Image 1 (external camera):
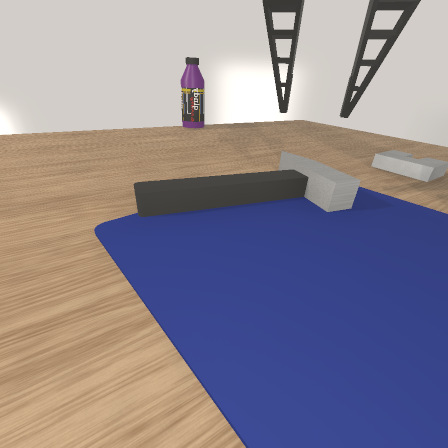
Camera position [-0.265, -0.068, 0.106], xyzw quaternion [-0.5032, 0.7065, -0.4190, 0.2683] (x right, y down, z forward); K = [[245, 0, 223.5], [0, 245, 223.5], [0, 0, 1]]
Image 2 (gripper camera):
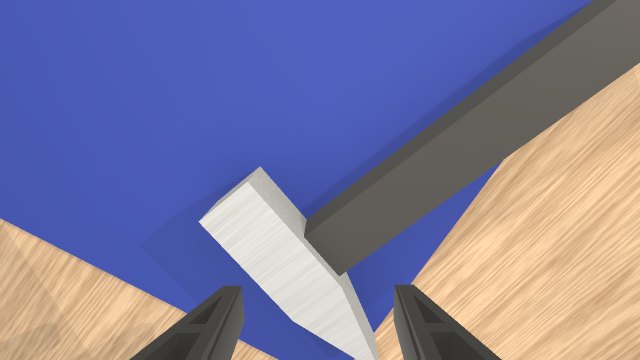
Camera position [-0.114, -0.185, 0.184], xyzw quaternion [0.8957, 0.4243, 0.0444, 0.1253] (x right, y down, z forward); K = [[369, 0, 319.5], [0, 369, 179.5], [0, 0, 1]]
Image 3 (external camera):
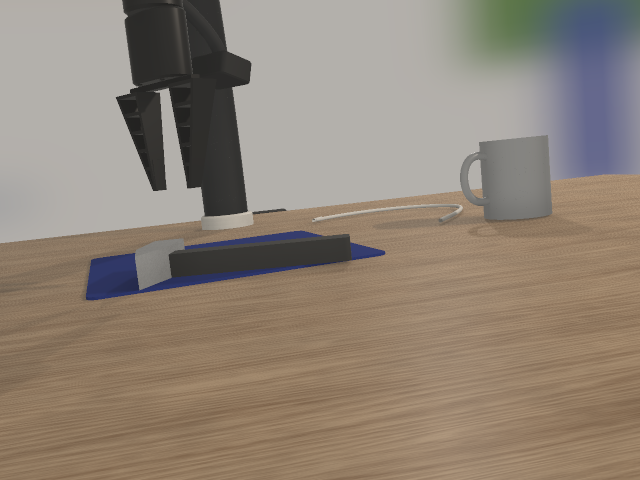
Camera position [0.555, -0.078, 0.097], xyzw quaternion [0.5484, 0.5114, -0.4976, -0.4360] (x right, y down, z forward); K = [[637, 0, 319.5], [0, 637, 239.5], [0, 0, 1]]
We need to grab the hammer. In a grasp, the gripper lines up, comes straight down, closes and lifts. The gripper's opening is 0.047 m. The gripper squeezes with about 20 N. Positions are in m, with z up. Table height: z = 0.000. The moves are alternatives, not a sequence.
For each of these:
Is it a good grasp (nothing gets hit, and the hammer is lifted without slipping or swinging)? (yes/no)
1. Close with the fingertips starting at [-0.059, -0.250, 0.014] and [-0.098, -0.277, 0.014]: no
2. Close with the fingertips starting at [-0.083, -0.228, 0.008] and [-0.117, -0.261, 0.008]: no
